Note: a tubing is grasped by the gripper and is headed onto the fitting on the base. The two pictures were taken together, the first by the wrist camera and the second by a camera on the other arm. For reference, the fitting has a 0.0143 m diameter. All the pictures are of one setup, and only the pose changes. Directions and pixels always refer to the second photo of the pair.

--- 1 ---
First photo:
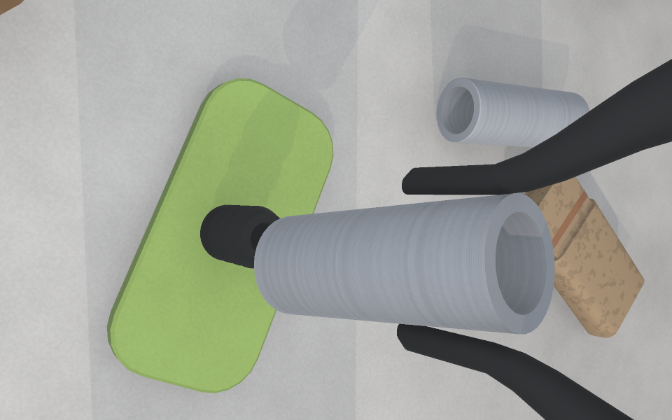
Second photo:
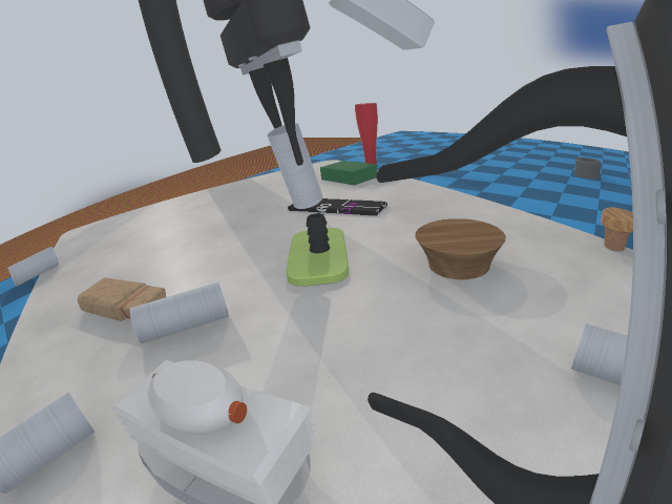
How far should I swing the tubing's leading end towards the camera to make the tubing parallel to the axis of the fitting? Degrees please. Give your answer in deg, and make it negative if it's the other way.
10
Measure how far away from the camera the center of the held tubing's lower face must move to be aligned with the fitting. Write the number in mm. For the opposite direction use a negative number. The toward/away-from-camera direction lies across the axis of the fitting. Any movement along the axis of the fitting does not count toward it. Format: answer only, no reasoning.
-4
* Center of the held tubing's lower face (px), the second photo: (308, 201)
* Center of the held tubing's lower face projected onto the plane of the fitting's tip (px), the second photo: (310, 214)

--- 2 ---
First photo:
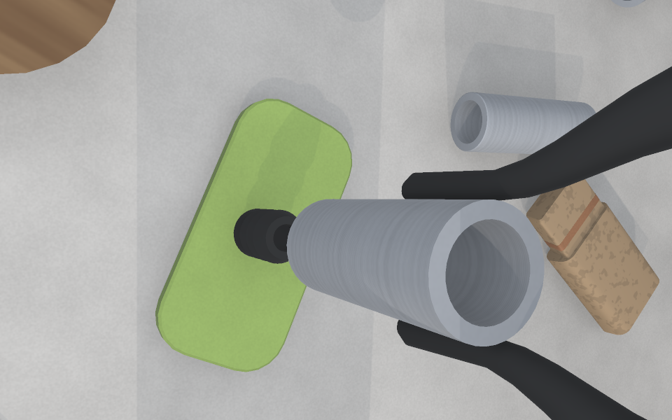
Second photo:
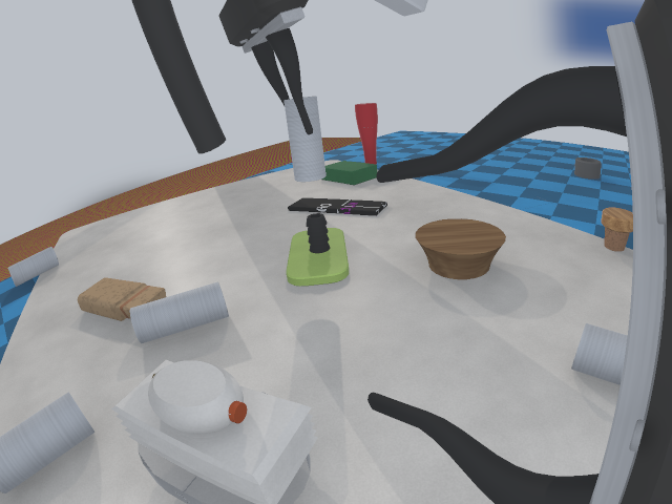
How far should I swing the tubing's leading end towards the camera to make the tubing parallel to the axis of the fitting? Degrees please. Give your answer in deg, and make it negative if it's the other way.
0
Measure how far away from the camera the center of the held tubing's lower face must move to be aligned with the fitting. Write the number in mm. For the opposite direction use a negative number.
0
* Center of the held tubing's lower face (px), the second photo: (310, 177)
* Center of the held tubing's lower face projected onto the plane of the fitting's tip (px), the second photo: (315, 216)

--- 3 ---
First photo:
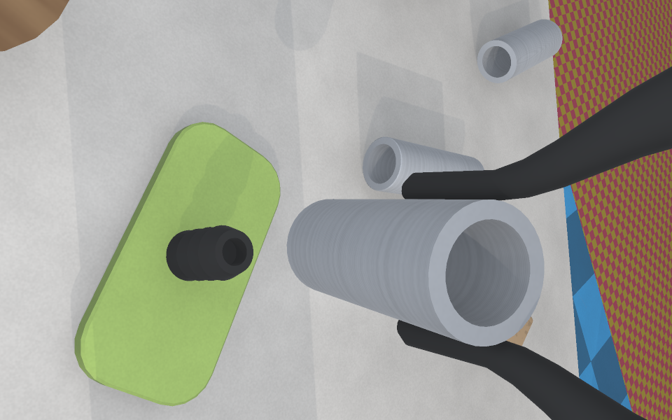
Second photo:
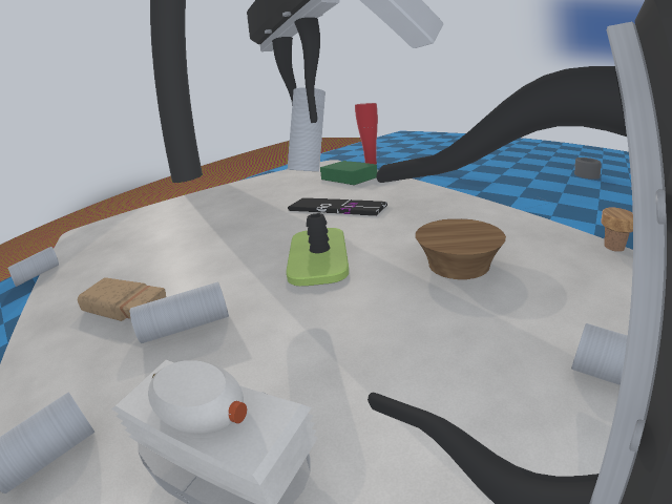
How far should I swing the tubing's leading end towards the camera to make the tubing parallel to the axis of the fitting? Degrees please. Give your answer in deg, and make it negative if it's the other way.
-13
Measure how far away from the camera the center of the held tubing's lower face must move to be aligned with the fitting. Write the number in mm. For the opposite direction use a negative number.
2
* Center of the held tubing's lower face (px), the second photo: (303, 170)
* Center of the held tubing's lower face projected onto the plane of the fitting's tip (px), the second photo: (309, 217)

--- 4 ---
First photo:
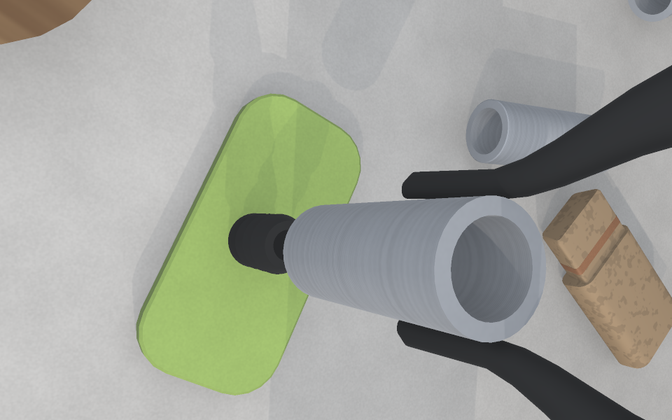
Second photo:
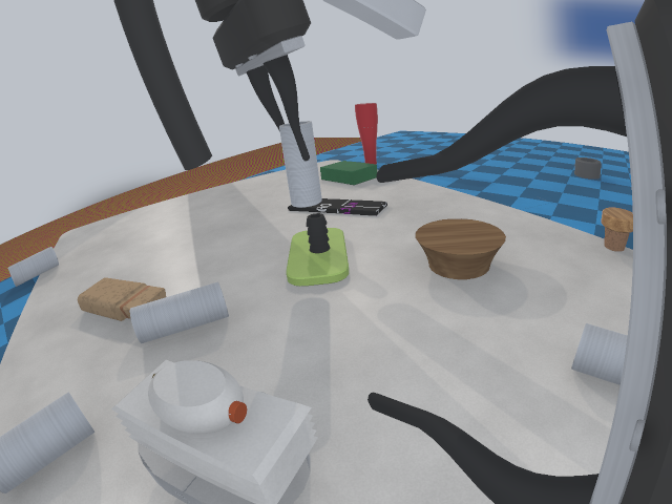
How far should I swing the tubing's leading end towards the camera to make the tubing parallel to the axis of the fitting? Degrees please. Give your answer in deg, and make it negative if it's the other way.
1
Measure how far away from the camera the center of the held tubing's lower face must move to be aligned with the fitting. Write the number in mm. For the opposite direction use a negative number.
1
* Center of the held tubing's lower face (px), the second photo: (306, 202)
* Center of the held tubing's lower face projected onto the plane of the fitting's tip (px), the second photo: (308, 217)
